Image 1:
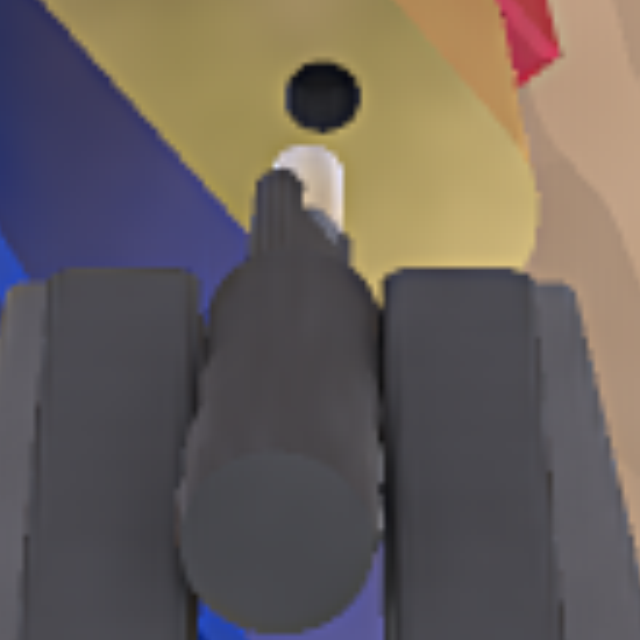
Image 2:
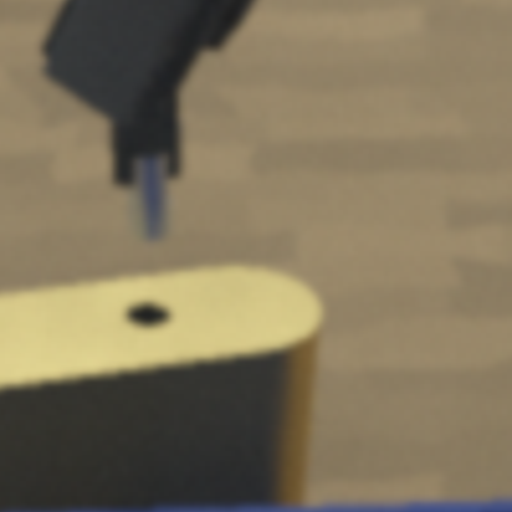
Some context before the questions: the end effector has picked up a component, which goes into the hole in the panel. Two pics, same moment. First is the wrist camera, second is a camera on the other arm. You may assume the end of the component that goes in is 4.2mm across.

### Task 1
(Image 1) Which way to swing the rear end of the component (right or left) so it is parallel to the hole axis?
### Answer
right

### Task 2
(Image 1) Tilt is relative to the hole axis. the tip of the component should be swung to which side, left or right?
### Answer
left

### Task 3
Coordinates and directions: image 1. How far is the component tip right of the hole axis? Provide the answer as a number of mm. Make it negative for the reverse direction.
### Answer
-1.0

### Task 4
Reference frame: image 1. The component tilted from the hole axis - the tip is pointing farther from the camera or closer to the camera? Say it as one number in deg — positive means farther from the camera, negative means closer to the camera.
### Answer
4

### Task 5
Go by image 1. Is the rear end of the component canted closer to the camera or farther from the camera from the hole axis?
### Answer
closer
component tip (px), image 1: [307, 177]
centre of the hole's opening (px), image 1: [322, 96]
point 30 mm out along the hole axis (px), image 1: [329, 352]
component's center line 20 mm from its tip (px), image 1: [294, 331]
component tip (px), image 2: [150, 231]
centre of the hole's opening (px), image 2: [147, 315]
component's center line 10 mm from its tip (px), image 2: [145, 141]
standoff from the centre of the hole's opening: 10.1 mm
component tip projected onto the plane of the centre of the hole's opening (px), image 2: [146, 320]
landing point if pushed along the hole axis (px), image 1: [306, 101]
